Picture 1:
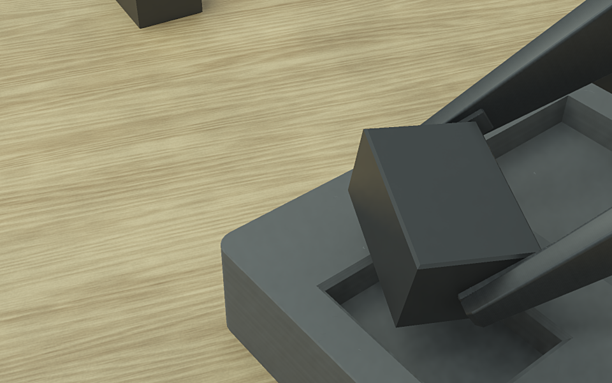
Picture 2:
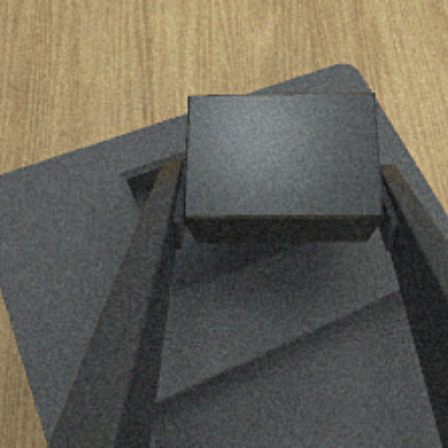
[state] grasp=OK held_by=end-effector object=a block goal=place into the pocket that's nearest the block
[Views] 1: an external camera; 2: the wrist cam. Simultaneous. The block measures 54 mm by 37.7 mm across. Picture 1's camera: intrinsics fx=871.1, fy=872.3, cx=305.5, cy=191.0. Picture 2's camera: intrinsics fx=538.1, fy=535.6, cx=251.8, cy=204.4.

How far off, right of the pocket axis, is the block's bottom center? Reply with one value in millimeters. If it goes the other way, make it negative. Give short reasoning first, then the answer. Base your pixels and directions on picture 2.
Bottom at (280, 187), pocket at (231, 200)
Gap along the axis ≈ 11.6 mm
Pushed straight in, it lands at (275, 201)
Its miss has a component of 42.9 px right
Scale that way ≈ 2.87 px/mm
Offset = 42.9 / 2.87 = 14.9 mm
=> 14.9
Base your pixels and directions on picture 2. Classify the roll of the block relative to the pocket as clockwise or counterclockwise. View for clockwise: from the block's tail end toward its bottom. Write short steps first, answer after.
Across its bottom, its midline runs from (201, 188) to (360, 186)
Matched to the pocket, that would run from (207, 219) to (351, 156)
So it's rolled about 25° clockwise
=> Clockwise
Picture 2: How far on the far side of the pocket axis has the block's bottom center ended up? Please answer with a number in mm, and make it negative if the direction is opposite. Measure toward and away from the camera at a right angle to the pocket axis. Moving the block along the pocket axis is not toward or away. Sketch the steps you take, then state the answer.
Picture 2: bottom at (280, 187), pocket at (231, 200)
Picture 1: bottom at (426, 250), pocket at (441, 310)
Let g be the gap along the axis, d the offset away from picture 2's camera, and s the offset to the right in picture 2
s ≈ 14.9 mm
In picture 2 it looks 7.0 mm out along the axis: 0.39 g + 0.91 d - 0.09 s = 7.0
In picture 1 it looks 17.8 mm out along the axis: 0.67 g - 0.17 d + 0.72 s = 17.8
Solving: g = 11.6 mm, d = 4.2 mm
=> 4.2
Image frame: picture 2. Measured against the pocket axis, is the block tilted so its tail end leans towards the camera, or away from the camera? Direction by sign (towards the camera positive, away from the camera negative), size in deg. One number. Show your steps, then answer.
If it were straight, the block would be seen about 26° from end-on
It's seen about 19° from end-on
Its tail end leans 26 - 19 = 7° towards the camera, so its bottom points away from the camera
=> 7
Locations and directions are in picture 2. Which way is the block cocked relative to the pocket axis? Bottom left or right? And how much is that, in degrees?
7 degrees right
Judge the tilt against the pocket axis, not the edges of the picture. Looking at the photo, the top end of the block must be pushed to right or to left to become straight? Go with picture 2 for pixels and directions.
right
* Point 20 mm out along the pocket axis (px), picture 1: (448, 265)
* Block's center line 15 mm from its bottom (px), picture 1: (437, 219)
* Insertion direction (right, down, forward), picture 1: [-0.01, 0.76, 0.65]
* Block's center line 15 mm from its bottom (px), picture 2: (281, 171)
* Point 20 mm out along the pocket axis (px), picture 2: (235, 175)
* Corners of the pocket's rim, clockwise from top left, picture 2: (125, 176), (281, 122), (335, 224), (172, 291)
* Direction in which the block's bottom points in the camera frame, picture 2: [0.04, 0.29, 0.96]
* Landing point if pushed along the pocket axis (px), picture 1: (422, 275)
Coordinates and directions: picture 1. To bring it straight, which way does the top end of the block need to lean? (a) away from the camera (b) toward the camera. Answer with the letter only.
a
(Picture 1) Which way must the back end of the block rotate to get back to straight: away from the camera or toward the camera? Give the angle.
Away from the camera, 5°
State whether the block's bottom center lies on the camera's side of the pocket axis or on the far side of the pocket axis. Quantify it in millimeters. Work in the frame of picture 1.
13.7 mm to the far side
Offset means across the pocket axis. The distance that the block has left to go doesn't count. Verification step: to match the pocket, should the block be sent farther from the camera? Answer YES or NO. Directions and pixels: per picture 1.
NO
